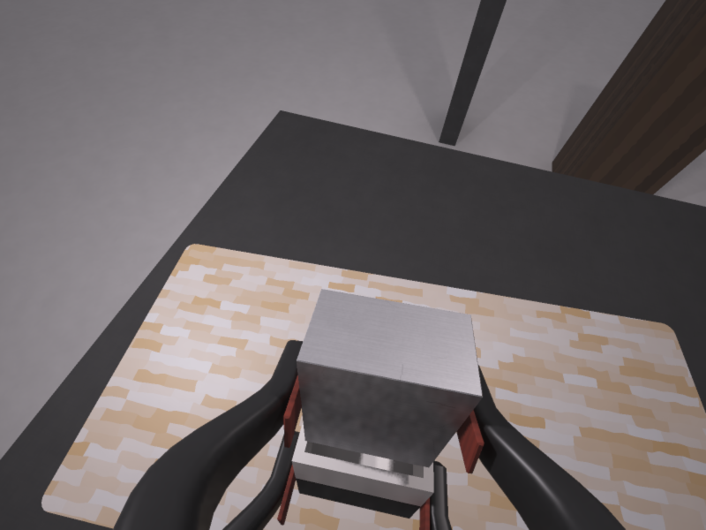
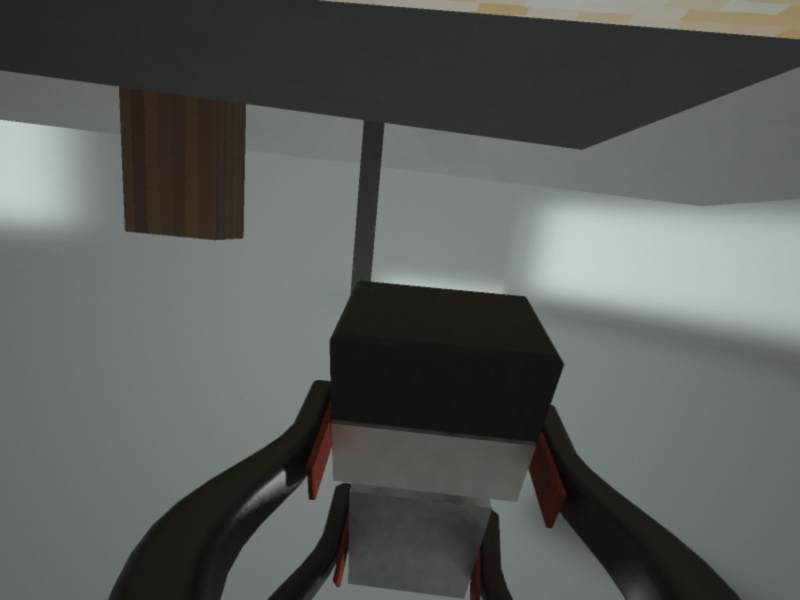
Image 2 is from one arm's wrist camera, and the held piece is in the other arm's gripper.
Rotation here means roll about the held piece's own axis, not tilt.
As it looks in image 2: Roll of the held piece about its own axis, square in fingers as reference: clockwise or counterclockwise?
Counterclockwise
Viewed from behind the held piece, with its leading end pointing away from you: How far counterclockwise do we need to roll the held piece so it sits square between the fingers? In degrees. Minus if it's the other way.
4
